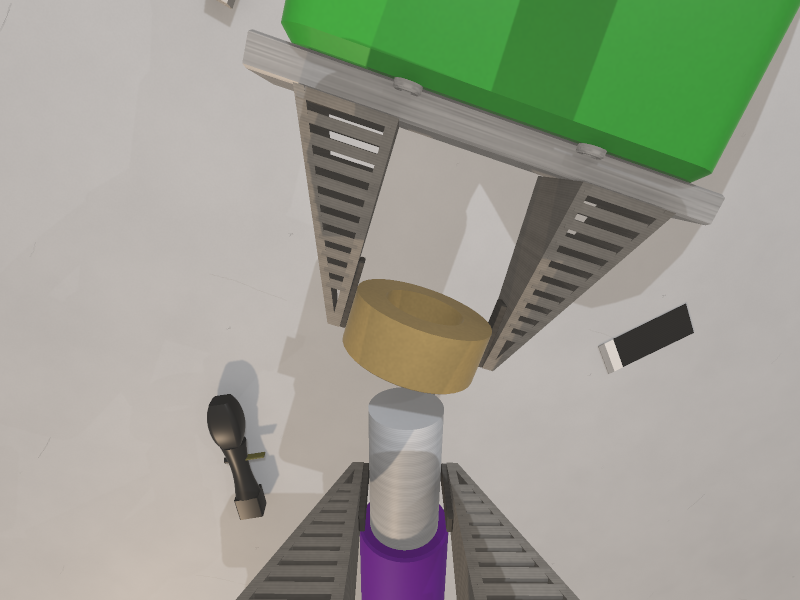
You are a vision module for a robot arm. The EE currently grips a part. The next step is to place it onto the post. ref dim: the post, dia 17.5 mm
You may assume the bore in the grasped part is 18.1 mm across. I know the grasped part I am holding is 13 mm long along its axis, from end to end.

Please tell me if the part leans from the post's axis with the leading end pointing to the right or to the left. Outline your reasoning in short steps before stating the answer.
Leading end at x=407, y=355
10 mm back along its center line: x=421, y=316
If it were straight, that would be at x=408, y=315
The difference has a component of 13.1 px to the right
At about 4.49 px/mm, that's 13.1 / 4.49 = 2.9 mm
Its back end leans asin(2.9 / 10) = 17° that way, so its leading end points to the left
So: Left

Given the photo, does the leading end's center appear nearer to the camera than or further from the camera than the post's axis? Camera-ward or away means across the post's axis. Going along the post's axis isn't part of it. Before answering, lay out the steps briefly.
Leading end at x=407, y=355, post at x=406, y=406
Gap along the axis ≈ 11.3 mm
Pushed straight on, it lands at x=406, y=398
Its miss has a component of 8.6 px further from the camera
Scale that way ≈ 2.36 px/mm
Offset = 8.6 / 2.36 = 3.6 mm
So: Further

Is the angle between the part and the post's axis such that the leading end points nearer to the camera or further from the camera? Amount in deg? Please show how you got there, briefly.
Leading end at x=407, y=355
10 mm back along its center line: x=421, y=316
If it were straight, that would be at x=408, y=315
The difference has a component of 0.3 px further from the camera
At about 1.63 px/mm, that's 0.3 / 1.63 = 0.2 mm
Its back end leans asin(0.2 / 10) = 1° that way, so its leading end points nearer to the camera
So: Nearer, 1 degree
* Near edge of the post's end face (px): x=405, y=429
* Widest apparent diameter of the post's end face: 76 px
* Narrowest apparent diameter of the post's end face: 43 px
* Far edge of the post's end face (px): x=406, y=387
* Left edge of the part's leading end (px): x=343, y=336
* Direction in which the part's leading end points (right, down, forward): [-0.30, 0.90, 0.30]
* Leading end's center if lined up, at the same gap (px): x=406, y=362
